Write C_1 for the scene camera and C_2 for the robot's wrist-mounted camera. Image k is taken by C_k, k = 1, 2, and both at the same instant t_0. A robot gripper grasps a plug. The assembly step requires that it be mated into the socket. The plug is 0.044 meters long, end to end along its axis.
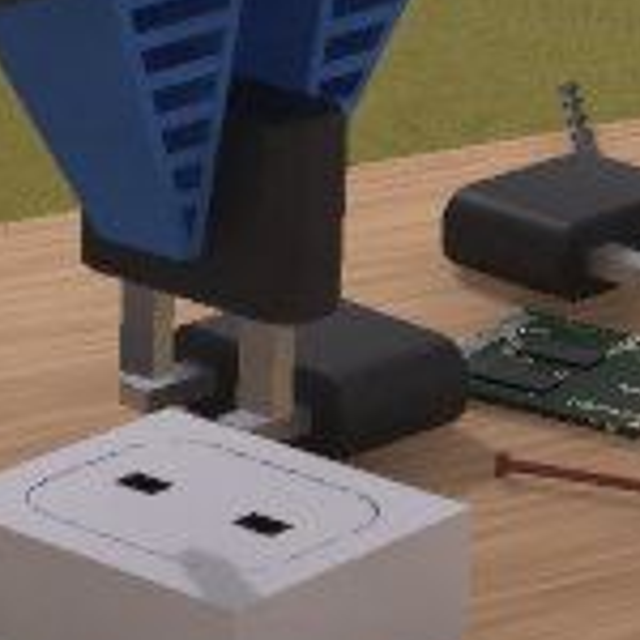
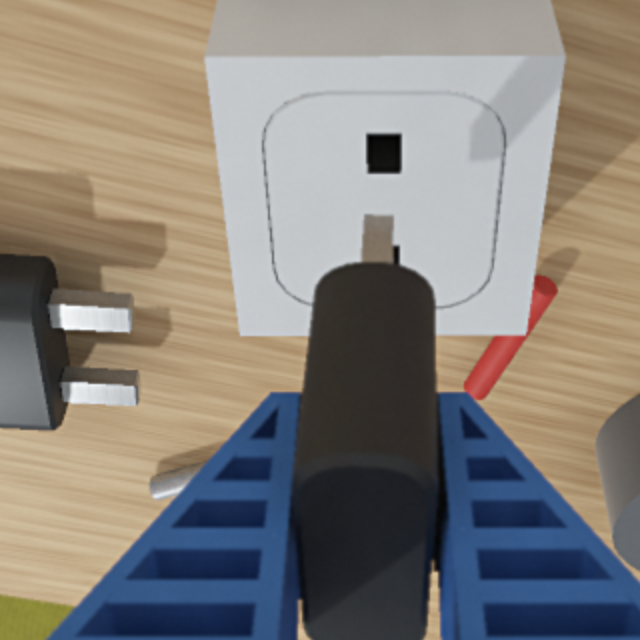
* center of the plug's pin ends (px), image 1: (203, 394)
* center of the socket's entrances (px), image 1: (202, 503)
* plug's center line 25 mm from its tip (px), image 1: (210, 219)
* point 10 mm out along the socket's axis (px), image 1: (202, 435)
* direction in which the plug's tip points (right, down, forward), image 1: [-0.04, 0.97, 0.25]
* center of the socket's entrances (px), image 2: (383, 210)
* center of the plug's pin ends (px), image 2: (378, 286)
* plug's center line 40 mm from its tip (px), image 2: (365, 542)
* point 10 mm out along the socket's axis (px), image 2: (384, 255)
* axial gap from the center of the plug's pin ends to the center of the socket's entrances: 16 mm
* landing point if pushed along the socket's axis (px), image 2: (377, 213)
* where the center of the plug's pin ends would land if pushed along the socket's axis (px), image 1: (203, 500)

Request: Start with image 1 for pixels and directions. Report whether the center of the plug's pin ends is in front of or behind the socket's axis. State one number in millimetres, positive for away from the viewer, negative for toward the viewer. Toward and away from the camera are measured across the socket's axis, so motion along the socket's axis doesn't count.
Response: 1

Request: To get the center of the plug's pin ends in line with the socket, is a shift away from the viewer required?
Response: no

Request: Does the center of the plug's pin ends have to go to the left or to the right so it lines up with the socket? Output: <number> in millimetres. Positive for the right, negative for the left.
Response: 0

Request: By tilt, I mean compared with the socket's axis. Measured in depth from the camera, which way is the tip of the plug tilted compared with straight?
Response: Toward the camera

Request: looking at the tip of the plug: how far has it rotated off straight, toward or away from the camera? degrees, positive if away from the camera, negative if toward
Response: -2°

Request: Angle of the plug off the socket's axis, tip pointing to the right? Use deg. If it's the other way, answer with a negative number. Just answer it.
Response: -2
